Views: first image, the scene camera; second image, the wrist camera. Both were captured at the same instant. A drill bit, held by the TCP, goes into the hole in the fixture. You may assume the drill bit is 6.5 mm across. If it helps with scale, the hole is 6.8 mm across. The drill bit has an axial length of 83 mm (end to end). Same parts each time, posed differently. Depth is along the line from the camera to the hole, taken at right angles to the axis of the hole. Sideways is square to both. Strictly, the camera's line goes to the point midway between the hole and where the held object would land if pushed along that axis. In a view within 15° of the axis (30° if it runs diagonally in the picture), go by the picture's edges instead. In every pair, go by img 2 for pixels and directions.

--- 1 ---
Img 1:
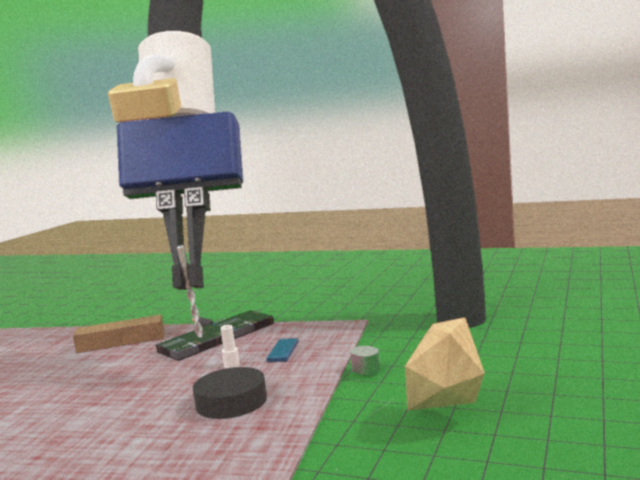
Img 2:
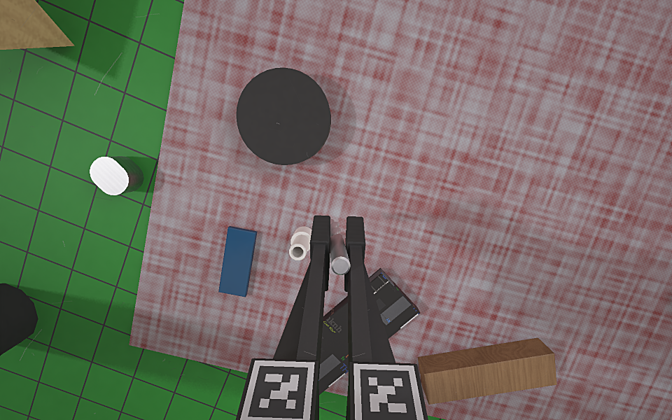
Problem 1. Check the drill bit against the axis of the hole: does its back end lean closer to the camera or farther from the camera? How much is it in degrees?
3° closer
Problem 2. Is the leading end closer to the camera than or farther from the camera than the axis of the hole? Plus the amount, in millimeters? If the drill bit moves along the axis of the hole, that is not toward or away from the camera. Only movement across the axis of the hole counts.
22 mm closer
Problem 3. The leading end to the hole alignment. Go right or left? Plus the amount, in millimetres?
16 mm left
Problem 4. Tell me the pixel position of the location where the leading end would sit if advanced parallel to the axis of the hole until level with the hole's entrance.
[333, 223]
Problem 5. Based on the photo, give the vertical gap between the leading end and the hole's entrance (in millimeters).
0

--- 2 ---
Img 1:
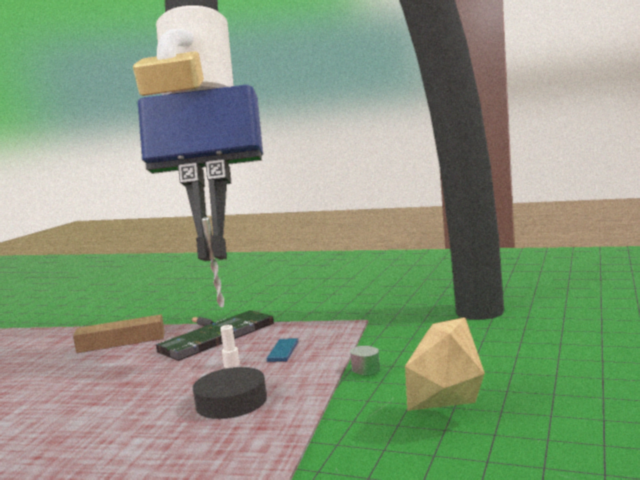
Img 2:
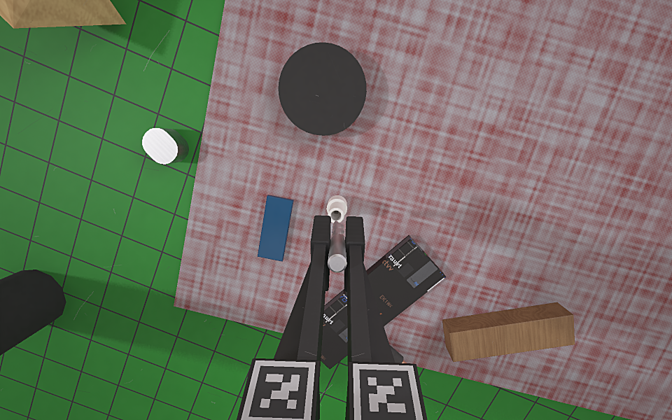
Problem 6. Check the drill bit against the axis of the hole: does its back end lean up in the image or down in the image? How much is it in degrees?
6° up
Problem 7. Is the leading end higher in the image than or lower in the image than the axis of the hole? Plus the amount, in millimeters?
1 mm lower
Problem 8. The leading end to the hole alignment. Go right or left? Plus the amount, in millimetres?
2 mm left
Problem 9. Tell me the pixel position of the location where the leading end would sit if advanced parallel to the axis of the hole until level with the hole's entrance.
[338, 217]
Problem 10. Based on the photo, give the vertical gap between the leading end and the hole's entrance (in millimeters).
20

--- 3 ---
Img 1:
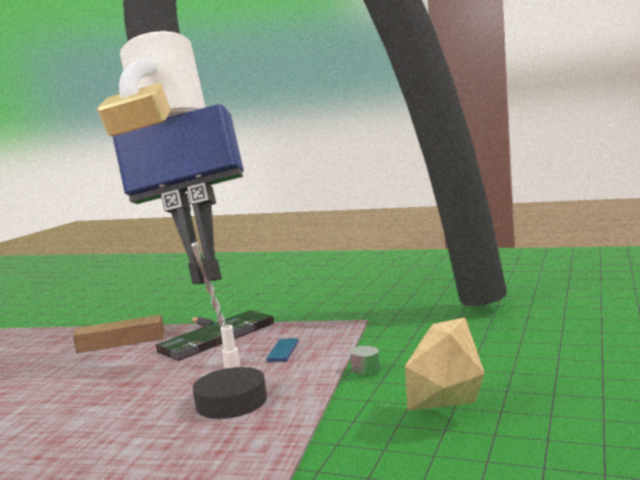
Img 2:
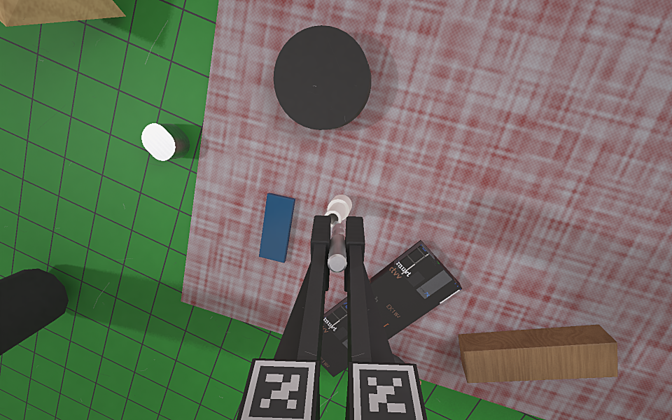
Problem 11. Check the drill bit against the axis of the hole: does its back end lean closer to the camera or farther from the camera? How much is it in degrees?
11° closer
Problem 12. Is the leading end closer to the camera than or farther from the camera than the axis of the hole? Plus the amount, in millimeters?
1 mm farther
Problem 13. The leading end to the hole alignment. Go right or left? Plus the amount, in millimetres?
5 mm left
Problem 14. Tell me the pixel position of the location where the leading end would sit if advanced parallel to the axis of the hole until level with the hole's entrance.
[338, 225]
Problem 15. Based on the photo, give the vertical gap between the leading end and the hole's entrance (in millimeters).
0
